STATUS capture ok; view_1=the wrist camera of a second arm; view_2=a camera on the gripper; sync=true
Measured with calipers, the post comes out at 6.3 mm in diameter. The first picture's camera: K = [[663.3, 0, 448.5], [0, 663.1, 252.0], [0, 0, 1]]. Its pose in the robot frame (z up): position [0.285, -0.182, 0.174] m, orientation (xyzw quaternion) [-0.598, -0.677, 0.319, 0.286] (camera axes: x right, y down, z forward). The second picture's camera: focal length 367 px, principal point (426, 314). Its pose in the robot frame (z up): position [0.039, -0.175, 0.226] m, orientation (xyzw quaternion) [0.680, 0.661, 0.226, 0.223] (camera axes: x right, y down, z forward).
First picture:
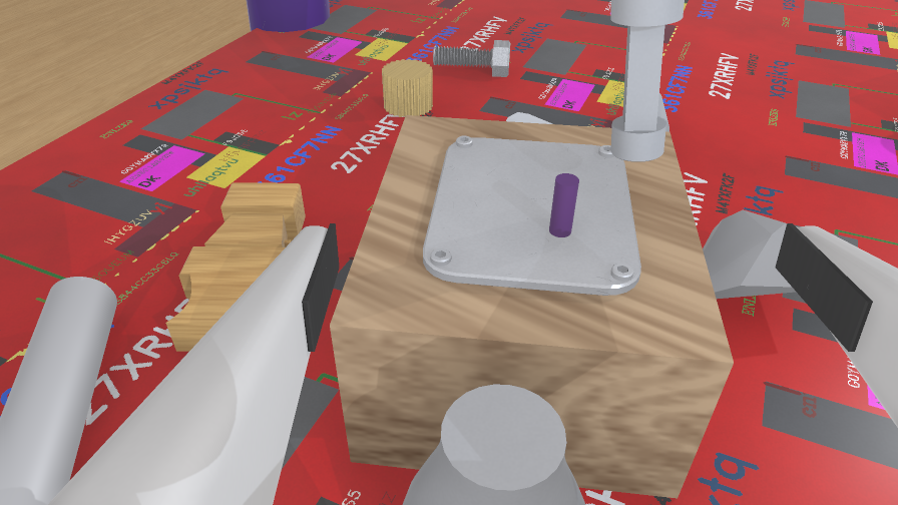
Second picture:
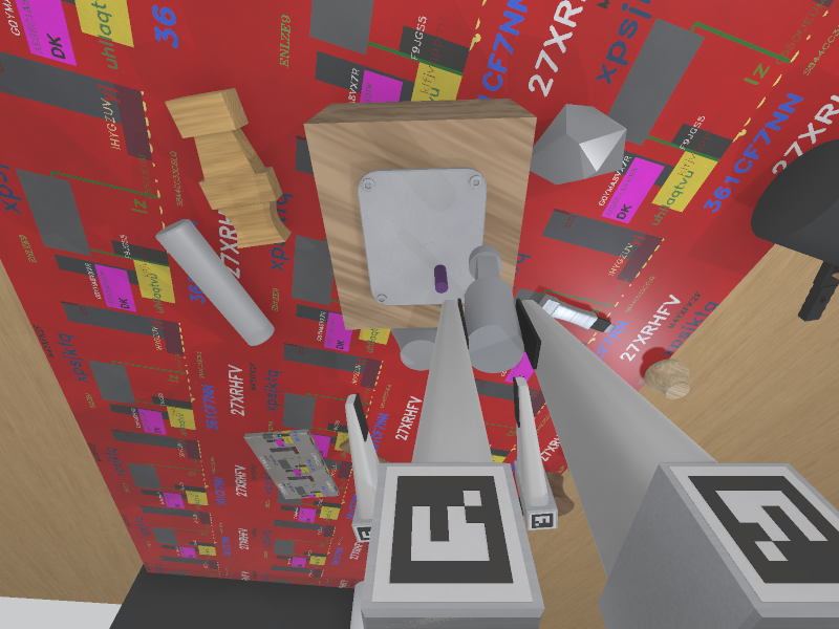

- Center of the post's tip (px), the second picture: (441, 287)
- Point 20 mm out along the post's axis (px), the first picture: (577, 110)
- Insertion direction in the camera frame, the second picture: [-0.01, -0.60, 0.80]
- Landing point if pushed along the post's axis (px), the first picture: (636, 155)
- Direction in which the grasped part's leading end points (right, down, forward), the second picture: [0.10, -0.51, 0.85]
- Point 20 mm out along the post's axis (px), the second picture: (443, 313)
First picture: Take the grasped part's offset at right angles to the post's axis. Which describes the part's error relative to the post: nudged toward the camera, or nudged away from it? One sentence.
It's nudged away from the camera.
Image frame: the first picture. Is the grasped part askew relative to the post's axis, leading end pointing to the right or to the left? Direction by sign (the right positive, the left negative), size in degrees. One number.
7
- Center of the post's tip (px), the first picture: (567, 179)
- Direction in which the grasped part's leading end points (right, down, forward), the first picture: [0.09, 0.84, 0.53]
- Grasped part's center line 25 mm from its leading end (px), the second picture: (487, 284)
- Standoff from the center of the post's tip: 1.1 mm
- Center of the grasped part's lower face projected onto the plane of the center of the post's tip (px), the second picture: (484, 258)
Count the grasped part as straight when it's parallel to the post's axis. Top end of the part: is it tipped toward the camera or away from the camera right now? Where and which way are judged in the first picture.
away
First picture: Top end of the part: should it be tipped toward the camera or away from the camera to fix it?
toward
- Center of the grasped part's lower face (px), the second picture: (484, 259)
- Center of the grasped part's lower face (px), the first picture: (637, 151)
